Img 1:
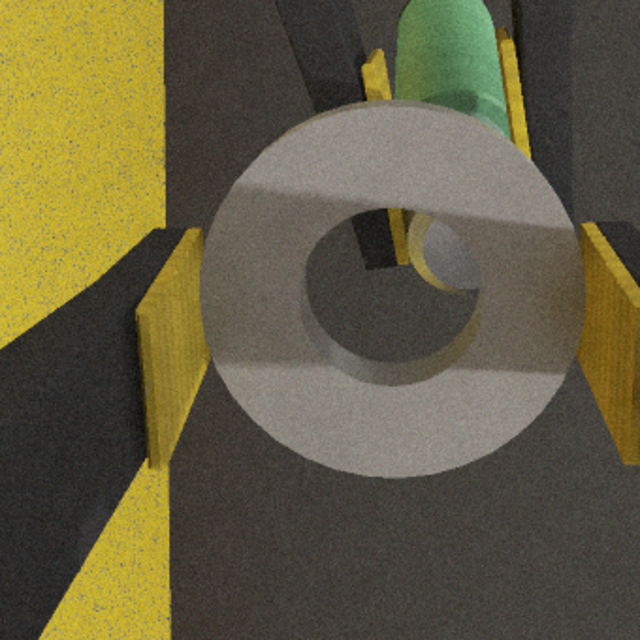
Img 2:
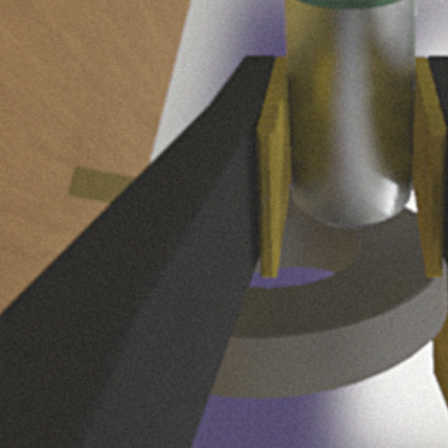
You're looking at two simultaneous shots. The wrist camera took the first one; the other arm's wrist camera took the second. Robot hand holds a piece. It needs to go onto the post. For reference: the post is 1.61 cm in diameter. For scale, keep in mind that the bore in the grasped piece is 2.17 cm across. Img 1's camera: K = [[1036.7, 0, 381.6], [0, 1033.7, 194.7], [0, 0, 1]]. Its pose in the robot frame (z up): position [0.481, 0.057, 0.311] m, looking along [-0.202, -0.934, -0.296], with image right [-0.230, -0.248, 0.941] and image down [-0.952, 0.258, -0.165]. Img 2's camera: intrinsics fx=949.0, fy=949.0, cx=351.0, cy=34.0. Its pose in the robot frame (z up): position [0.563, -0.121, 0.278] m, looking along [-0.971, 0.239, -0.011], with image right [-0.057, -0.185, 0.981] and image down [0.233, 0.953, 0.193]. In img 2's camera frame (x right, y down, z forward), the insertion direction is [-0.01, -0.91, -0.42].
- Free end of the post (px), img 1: (469, 248)
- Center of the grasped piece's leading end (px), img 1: (392, 280)
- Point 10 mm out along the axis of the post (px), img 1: (473, 285)
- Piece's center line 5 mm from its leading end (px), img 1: (391, 291)
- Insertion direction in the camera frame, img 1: [0.03, -0.41, 0.91]
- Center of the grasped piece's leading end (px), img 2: (281, 249)
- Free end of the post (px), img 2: (352, 201)
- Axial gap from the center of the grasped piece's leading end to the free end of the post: 7 mm
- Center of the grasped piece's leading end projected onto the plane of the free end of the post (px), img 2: (278, 205)
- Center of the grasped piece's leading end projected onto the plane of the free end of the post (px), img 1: (393, 253)
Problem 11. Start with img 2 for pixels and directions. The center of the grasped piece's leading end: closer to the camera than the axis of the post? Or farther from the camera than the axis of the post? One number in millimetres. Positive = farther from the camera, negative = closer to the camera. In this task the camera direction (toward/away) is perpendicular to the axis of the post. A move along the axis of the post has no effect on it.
0
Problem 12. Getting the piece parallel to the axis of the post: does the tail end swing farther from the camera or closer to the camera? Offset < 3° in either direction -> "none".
Farther
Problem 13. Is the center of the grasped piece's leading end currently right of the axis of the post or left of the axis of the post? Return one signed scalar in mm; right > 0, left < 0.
-10
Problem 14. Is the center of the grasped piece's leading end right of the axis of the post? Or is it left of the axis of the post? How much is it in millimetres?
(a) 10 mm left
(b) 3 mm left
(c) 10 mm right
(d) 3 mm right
a
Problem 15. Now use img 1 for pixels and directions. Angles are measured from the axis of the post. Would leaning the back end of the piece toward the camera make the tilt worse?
Yes
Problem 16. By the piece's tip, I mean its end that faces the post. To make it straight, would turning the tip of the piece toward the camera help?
Yes
